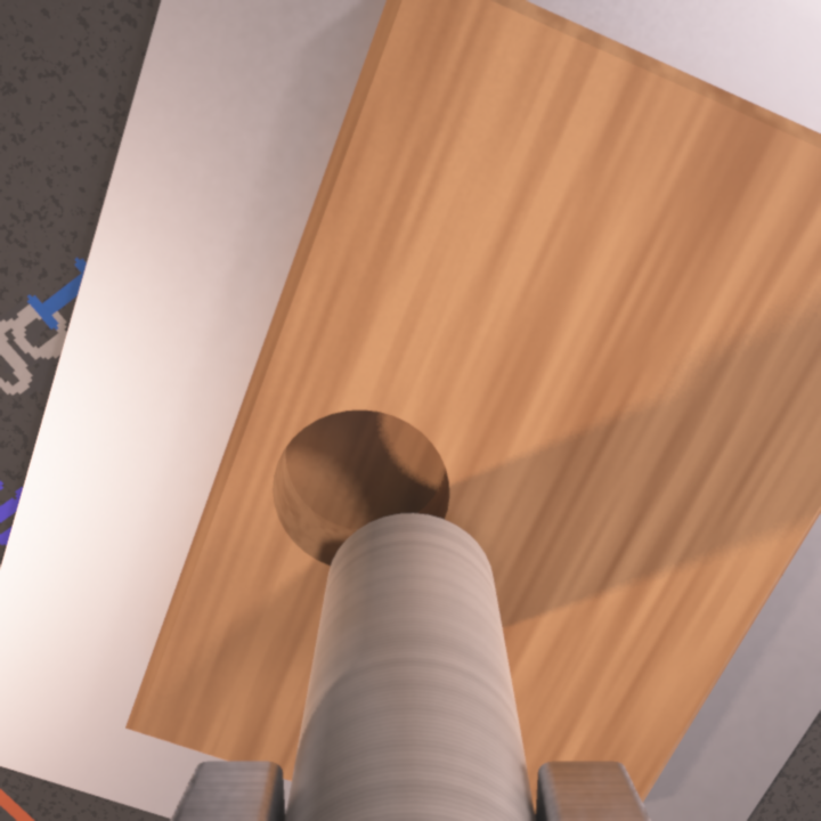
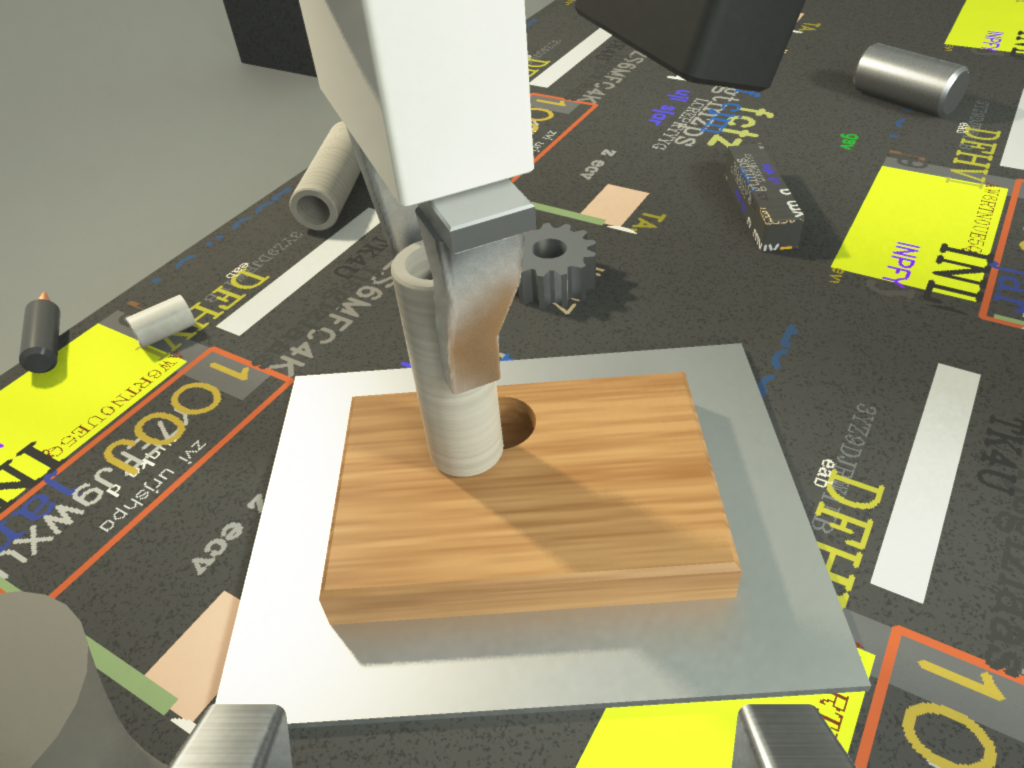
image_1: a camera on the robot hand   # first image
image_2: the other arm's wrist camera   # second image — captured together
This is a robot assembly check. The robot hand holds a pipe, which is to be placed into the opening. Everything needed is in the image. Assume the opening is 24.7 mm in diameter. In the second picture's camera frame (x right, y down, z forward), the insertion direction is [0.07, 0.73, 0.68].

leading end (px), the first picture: [410, 588]
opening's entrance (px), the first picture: [361, 493]
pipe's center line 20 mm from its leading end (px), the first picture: [410, 674]
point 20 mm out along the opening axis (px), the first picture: [352, 564]
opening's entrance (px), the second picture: [499, 422]
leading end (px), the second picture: [466, 448]
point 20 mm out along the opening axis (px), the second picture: [494, 378]
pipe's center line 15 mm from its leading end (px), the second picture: [461, 415]
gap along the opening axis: 0.1 cm
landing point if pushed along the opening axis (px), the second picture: [466, 450]
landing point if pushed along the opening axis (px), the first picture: [410, 584]

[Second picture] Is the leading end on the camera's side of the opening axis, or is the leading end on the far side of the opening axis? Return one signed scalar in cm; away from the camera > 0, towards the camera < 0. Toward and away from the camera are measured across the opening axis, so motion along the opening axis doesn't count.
-1.1

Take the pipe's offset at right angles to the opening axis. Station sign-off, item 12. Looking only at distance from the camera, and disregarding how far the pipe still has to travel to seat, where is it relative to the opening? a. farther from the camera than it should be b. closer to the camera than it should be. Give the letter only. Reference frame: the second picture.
b

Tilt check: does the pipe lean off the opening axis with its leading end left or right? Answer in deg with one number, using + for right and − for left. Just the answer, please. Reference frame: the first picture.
0
